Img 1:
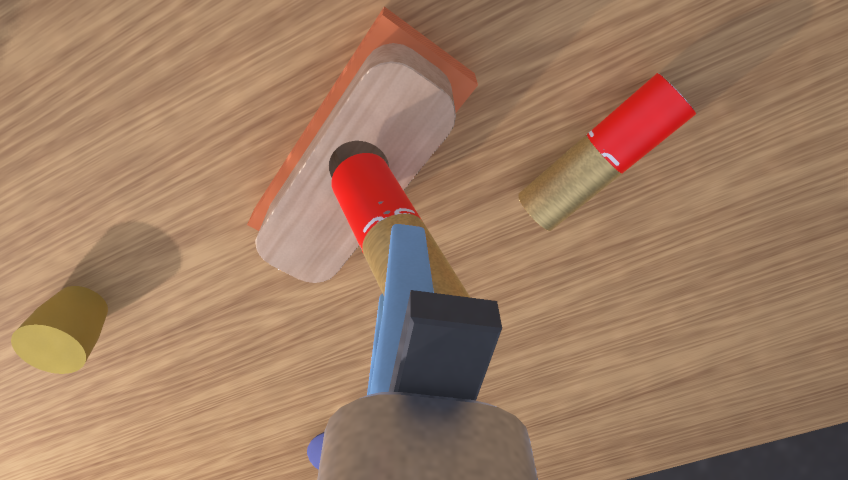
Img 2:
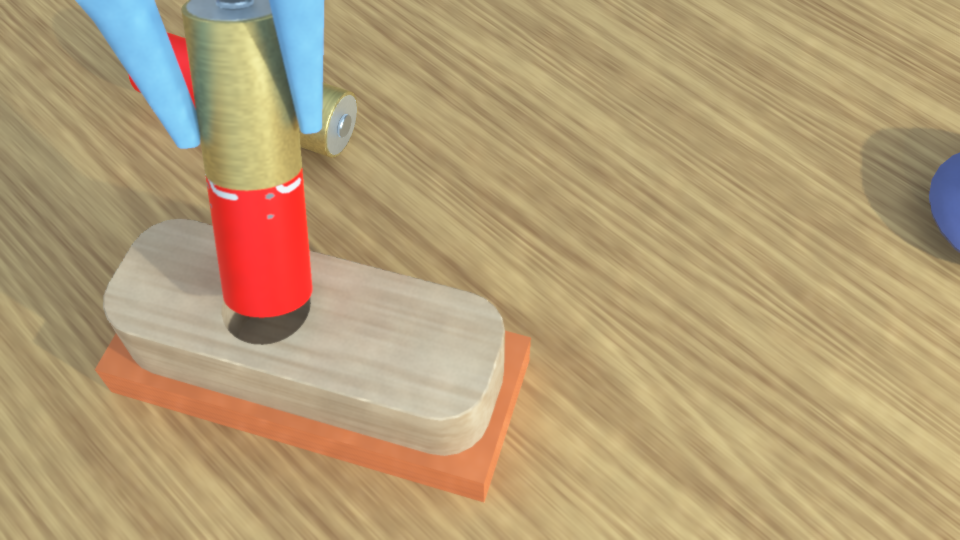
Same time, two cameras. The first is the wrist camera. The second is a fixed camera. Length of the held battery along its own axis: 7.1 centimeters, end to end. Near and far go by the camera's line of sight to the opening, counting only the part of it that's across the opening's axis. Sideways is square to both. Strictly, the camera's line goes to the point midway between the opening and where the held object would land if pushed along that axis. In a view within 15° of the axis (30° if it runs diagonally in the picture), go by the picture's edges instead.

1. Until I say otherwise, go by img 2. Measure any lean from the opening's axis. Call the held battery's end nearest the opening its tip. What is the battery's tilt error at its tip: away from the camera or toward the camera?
The tip is off by 22° toward the camera.

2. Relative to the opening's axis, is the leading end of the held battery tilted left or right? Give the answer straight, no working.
Left

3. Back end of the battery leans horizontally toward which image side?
Right

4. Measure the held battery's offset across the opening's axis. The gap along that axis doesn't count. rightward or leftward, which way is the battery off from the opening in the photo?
rightward

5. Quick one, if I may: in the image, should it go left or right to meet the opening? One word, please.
left
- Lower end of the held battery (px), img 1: (360, 177)
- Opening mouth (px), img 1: (359, 168)
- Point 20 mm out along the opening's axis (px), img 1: (354, 197)
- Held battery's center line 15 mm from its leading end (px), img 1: (374, 203)
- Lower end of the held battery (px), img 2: (268, 292)
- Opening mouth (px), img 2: (266, 305)
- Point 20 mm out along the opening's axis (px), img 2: (249, 260)
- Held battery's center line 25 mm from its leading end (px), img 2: (257, 201)
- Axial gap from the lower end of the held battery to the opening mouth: 0.42 cm
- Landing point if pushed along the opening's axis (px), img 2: (271, 302)
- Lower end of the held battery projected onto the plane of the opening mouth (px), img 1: (361, 172)

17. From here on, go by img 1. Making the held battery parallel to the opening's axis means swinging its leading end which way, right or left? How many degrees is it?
24 degrees right

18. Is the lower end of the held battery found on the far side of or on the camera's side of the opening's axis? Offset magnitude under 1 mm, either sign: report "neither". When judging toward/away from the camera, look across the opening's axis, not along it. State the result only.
Far side

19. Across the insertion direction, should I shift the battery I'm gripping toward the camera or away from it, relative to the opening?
I should shift it toward the camera.
